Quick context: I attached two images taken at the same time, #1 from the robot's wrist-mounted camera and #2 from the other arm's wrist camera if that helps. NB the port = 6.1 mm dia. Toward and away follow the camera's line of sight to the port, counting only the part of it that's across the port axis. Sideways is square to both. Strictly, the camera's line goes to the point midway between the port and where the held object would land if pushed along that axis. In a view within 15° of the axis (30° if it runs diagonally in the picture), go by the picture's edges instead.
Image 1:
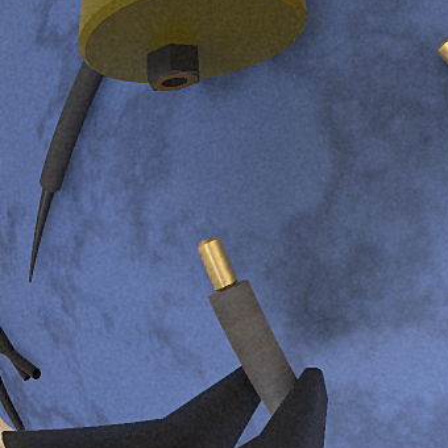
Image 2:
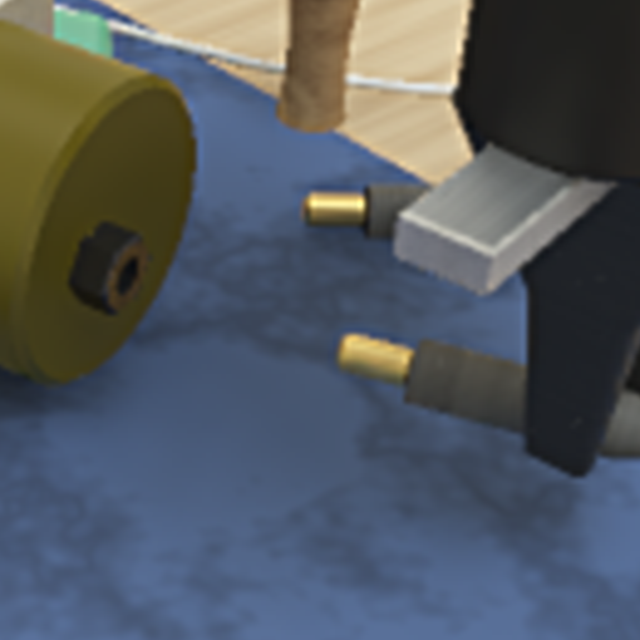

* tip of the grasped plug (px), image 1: (207, 239)
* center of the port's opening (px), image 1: (174, 82)
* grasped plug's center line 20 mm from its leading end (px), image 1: (245, 326)
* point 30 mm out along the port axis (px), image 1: (192, 220)
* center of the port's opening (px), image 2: (127, 276)
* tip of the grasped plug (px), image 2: (339, 350)
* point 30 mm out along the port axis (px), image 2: (302, 348)
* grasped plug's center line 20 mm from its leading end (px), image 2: (476, 387)
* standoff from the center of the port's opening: 34 mm
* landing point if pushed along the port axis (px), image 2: (138, 267)
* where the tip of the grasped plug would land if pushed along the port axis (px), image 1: (185, 78)
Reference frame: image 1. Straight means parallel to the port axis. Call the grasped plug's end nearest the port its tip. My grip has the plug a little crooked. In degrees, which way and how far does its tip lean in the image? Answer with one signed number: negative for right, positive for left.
10°
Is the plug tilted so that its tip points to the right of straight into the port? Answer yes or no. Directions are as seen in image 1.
no
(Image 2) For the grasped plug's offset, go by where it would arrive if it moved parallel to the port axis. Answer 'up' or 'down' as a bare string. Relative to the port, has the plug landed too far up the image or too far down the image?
up
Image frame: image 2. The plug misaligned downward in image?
No
